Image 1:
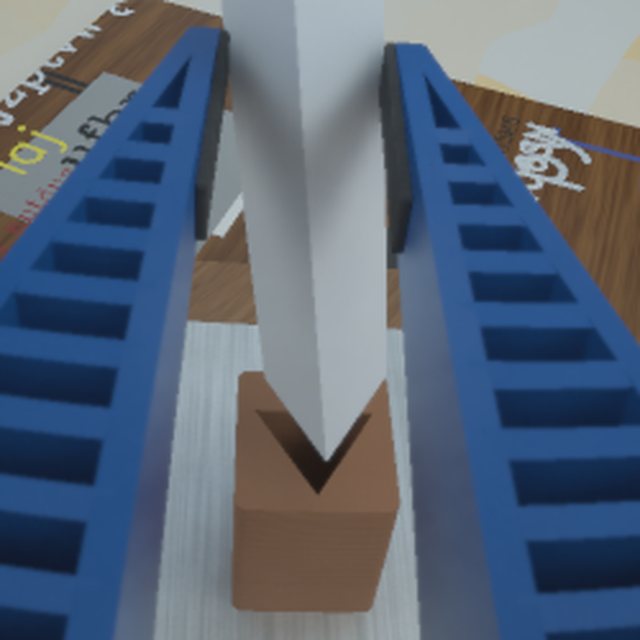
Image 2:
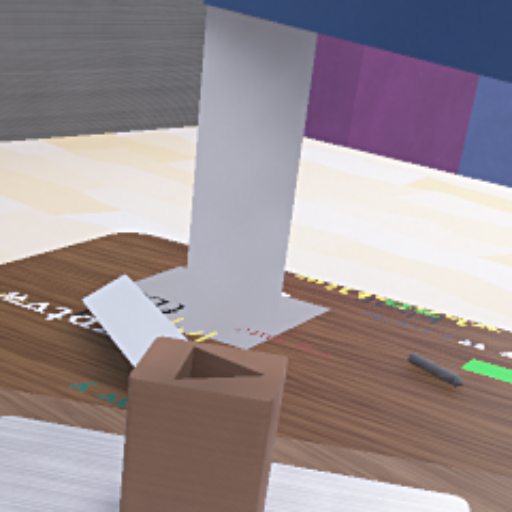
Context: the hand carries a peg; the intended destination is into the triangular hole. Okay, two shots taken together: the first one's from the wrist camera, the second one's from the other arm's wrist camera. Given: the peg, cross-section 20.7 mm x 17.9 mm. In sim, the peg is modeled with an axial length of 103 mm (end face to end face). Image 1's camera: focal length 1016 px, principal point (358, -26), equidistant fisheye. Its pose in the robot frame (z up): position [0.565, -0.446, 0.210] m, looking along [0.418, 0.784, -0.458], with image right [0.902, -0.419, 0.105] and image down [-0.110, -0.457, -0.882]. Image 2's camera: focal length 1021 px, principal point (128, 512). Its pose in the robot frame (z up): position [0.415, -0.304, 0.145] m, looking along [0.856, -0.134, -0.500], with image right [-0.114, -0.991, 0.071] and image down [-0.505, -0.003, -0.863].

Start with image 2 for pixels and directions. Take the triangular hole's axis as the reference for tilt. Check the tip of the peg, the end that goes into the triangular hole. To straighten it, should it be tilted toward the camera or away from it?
Toward the camera
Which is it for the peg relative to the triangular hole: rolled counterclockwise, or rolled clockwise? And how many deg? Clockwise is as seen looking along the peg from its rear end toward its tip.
Clockwise, 2°
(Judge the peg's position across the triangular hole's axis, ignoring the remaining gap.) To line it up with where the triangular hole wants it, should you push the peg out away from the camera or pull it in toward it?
Pull in
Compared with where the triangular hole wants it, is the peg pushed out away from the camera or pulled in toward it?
Pushed out
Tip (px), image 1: (326, 404)
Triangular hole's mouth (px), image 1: (315, 438)
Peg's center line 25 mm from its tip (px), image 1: (318, 302)
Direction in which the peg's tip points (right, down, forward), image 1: [0.02, 0.88, 0.47]
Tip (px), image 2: (221, 316)
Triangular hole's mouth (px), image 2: (211, 366)
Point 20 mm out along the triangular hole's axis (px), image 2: (222, 276)
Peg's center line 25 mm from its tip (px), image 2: (233, 201)
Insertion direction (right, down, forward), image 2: [-0.07, 0.86, 0.50]
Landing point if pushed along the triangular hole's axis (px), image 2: (215, 365)
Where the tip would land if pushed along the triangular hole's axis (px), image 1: (320, 442)
